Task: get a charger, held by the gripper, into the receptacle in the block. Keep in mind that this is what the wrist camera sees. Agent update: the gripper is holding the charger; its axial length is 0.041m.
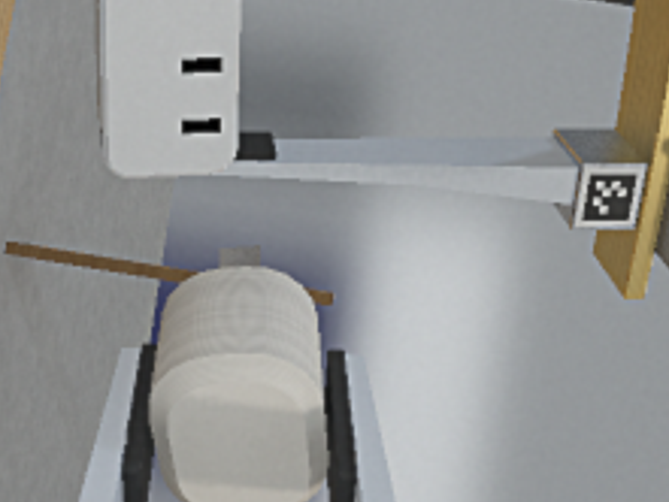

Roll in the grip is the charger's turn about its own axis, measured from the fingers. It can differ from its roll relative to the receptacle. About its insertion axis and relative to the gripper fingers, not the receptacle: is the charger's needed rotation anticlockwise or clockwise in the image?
clockwise

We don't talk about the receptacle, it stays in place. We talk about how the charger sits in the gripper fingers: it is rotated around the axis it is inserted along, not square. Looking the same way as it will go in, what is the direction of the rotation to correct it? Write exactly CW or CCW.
CW

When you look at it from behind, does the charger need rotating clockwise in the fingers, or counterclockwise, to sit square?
clockwise

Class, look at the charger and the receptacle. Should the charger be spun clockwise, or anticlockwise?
clockwise

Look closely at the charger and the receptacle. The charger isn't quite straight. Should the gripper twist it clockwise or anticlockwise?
clockwise

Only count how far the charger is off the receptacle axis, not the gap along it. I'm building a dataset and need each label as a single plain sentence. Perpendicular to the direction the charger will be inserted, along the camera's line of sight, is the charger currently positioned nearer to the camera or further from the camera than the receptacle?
It is positioned further from the camera.

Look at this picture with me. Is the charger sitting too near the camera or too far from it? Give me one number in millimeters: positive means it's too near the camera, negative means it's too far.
-13.4 mm

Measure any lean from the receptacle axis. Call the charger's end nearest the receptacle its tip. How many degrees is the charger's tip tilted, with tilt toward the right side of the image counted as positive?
11°

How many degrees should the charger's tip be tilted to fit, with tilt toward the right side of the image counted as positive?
-11°
